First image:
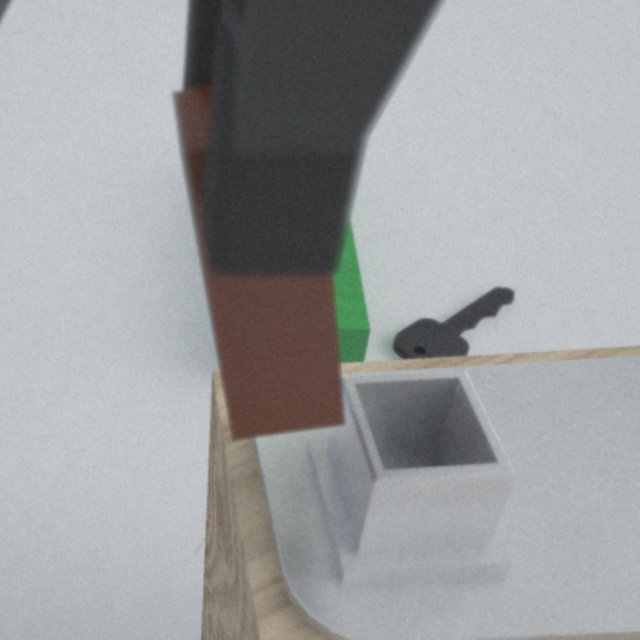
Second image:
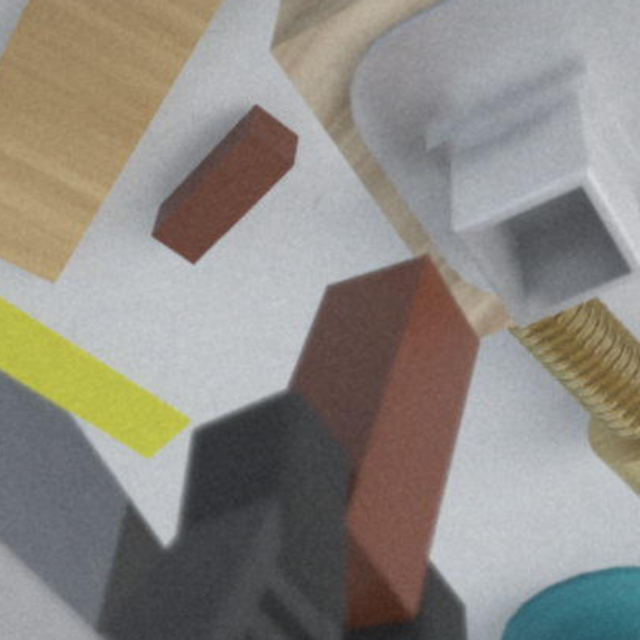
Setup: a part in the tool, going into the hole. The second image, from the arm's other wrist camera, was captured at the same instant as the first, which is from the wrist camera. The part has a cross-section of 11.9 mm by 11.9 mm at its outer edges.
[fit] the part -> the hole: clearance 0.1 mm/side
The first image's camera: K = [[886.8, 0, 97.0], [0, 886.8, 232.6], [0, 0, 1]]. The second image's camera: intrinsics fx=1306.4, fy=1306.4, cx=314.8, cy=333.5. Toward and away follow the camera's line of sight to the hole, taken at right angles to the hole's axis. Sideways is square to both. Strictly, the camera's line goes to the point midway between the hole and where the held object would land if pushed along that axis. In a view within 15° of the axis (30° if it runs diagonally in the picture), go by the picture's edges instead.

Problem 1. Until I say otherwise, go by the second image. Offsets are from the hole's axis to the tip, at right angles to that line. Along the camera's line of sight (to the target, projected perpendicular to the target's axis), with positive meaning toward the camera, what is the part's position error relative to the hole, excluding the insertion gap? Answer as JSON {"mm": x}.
{"mm": -4.6}
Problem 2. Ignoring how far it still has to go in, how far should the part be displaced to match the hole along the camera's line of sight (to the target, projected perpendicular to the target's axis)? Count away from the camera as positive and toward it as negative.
-4.6 mm
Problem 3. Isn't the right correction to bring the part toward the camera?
Yes
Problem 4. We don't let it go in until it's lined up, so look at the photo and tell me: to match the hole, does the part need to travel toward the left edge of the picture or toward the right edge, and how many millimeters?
Toward the right edge, 15.3 mm
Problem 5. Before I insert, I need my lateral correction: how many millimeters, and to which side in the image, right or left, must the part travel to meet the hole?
15.3 mm, right
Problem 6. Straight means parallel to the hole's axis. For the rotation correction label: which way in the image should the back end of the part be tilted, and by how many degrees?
Right, 9.9°
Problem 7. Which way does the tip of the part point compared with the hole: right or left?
Right
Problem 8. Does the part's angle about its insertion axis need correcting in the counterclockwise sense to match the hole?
Yes.
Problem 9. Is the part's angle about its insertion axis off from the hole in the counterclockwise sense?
No.
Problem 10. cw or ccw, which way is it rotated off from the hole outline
cw
